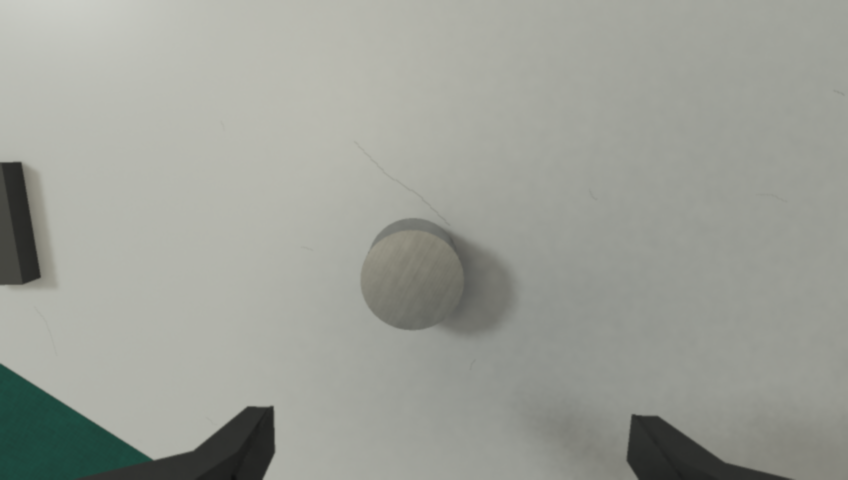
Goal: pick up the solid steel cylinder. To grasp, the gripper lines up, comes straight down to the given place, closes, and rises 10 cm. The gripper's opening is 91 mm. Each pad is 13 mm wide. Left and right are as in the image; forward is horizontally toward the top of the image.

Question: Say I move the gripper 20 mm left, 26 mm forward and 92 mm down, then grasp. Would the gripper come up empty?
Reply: No.

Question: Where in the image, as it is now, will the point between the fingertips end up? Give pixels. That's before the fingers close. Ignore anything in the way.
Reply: (391, 255)
